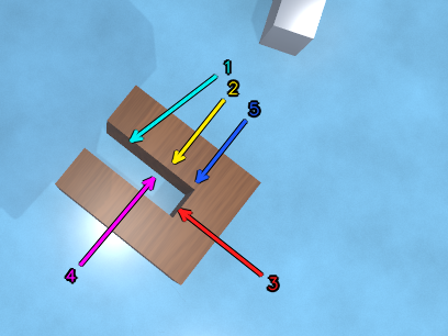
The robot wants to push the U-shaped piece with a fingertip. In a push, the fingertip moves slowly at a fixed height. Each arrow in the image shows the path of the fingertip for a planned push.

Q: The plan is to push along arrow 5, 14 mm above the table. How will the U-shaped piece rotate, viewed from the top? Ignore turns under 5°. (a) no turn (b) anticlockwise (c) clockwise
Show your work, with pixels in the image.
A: The push goes from (245, 121) to (197, 181).
In the image, it goes mostly down.
The center of mass is at (159, 189).
The push's line passes right of the center of mass.
Pushing down, right of the center of mass, turns it clockwise.
Answer: c
